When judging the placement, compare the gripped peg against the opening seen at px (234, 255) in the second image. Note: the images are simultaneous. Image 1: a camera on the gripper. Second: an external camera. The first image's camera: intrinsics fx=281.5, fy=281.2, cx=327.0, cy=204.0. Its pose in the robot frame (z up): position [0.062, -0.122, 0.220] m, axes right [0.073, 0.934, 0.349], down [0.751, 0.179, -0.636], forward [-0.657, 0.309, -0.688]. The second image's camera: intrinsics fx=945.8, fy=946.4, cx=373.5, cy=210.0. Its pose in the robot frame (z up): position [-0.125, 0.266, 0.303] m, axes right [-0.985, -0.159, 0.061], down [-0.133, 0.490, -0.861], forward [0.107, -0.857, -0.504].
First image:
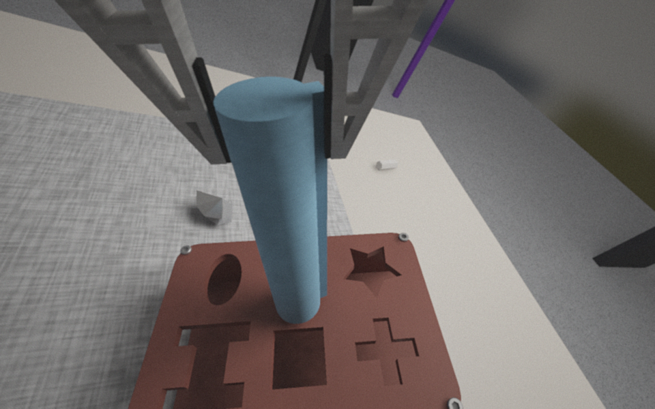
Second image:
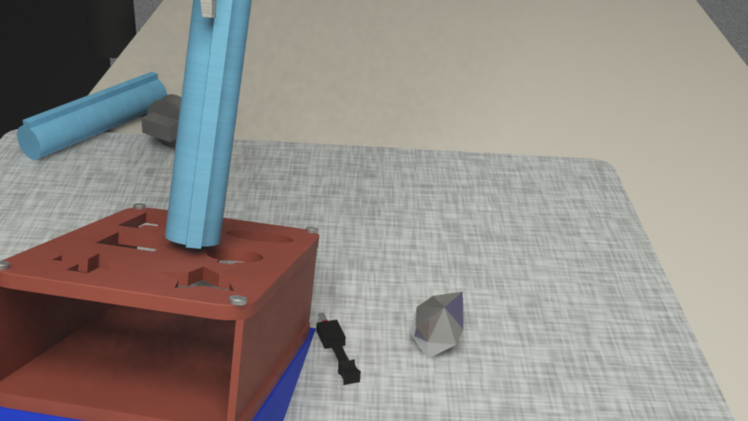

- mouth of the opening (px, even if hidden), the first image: (298, 273)
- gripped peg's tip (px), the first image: (298, 301)
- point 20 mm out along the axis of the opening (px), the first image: (295, 256)
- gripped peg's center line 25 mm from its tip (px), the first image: (294, 279)
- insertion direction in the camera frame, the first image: [0.00, 0.66, 0.75]
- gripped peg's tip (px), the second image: (192, 238)
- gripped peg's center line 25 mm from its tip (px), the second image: (199, 184)
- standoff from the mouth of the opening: 4.8 mm
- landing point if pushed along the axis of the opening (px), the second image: (191, 249)
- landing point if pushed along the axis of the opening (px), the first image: (298, 304)
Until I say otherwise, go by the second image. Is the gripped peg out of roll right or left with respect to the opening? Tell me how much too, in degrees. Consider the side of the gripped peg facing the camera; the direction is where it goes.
19° right
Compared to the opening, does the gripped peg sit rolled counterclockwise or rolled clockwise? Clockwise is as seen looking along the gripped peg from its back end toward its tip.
counterclockwise
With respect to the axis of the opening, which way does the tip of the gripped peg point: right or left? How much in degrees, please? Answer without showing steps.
2° left
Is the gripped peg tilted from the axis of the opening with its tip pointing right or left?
left
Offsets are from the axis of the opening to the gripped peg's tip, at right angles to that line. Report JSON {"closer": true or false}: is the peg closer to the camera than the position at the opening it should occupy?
{"closer": false}
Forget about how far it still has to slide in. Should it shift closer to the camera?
Yes
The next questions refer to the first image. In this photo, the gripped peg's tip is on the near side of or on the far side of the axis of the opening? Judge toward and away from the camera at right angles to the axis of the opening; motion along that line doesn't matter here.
near side
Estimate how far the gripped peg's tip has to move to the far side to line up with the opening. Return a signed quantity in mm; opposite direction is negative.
19.7
